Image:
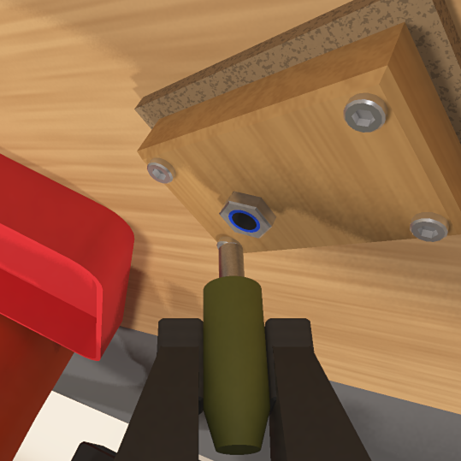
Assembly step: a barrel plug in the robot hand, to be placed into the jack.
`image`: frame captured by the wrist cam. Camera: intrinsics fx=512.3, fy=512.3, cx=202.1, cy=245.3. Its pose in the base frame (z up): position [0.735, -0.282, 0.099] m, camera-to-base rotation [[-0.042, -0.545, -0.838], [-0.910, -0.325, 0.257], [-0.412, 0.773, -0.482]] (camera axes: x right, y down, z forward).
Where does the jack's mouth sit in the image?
(244, 221)
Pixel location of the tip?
(230, 247)
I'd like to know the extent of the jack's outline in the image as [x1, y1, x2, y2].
[231, 212, 256, 229]
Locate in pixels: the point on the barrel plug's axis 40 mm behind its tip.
(237, 434)
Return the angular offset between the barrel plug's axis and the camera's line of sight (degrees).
56°
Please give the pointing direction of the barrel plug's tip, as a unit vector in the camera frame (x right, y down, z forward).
[0.00, -0.83, 0.56]
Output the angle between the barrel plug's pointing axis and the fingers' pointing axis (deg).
0°
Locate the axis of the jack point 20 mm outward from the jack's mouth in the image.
(208, 292)
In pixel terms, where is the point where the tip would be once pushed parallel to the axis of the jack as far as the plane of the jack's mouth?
(243, 220)
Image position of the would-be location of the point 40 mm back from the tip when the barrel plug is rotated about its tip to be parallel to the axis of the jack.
(146, 415)
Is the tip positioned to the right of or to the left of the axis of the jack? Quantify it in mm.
Left, 0.2 mm
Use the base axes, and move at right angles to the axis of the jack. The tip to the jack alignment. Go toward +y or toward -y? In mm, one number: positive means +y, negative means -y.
-0.1
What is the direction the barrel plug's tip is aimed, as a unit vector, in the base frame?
[-0.02, 0.41, -0.91]
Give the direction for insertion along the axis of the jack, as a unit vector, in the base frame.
[0.00, 0.00, -1.00]
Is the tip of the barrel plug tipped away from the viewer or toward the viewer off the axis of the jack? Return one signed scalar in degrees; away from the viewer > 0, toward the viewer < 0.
7
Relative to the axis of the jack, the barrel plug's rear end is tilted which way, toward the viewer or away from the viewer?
Toward
